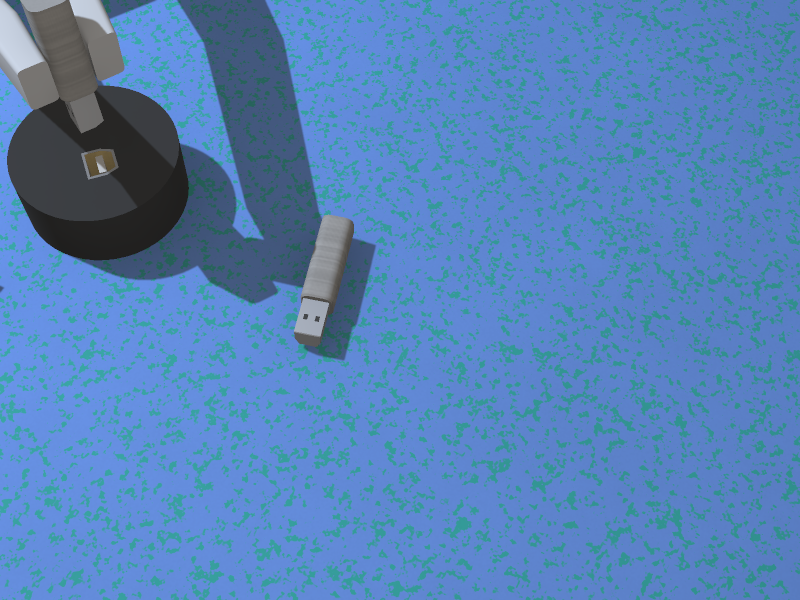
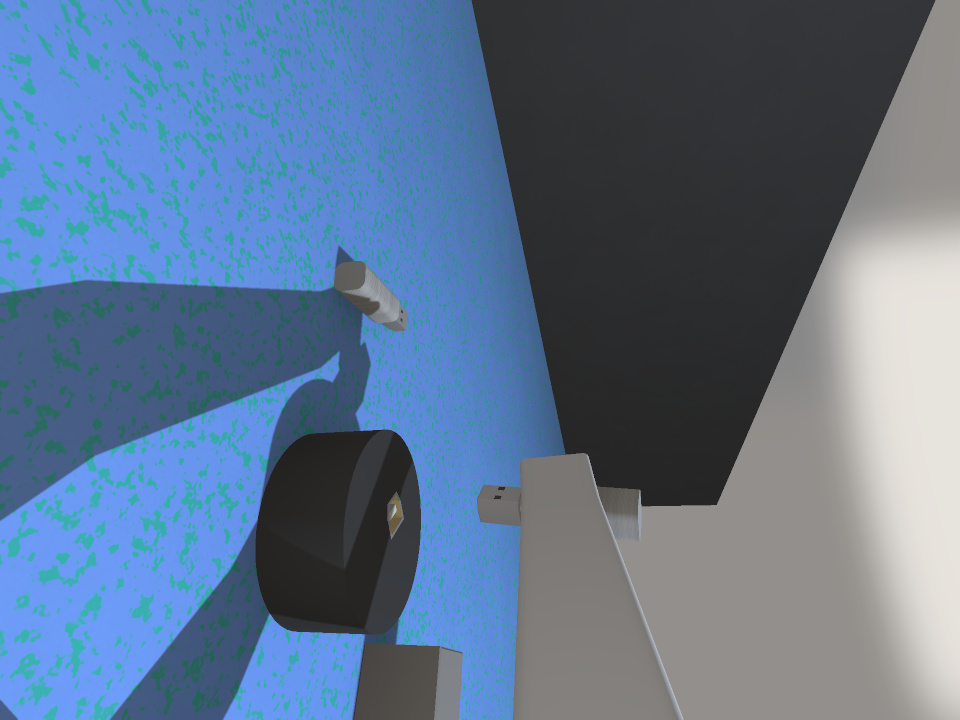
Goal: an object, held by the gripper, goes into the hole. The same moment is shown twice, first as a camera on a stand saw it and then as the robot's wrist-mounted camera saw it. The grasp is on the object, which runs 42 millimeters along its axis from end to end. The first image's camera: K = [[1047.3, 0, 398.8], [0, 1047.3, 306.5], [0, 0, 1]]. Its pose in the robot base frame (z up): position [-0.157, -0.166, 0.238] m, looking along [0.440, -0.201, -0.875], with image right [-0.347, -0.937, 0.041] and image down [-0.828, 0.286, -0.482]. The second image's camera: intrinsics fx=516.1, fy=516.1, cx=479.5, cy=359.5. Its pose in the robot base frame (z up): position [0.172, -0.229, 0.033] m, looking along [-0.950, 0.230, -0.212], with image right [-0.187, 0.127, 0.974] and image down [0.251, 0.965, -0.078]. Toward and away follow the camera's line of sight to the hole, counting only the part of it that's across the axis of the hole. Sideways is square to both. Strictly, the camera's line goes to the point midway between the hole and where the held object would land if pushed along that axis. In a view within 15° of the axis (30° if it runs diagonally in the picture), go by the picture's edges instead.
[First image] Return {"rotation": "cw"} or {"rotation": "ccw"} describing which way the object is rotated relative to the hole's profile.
{"rotation": "ccw"}
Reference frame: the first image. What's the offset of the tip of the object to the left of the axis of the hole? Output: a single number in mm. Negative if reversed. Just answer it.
-1
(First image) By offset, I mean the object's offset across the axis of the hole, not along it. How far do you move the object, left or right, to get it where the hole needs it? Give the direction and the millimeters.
1 mm left
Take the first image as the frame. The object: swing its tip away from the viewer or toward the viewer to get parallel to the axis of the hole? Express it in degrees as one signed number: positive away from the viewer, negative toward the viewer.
10
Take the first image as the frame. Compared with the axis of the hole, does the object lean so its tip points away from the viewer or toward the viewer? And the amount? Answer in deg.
10 degrees toward
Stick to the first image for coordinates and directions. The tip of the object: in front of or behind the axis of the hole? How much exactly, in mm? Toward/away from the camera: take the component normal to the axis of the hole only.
4 mm in front
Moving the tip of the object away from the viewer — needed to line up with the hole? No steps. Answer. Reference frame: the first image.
Yes
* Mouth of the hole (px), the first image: [100, 162]
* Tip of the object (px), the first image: [88, 120]
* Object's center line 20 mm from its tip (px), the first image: [68, 64]
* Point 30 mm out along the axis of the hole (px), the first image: [77, 97]
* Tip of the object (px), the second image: [482, 501]
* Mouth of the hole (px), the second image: [394, 513]
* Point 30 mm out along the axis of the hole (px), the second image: [500, 511]
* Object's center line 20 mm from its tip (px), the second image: [553, 507]
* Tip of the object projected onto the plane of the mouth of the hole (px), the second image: [399, 503]
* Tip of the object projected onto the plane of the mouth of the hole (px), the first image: [105, 171]
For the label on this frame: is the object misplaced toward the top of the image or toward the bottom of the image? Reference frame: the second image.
Top
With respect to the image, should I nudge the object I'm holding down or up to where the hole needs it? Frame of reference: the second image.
down
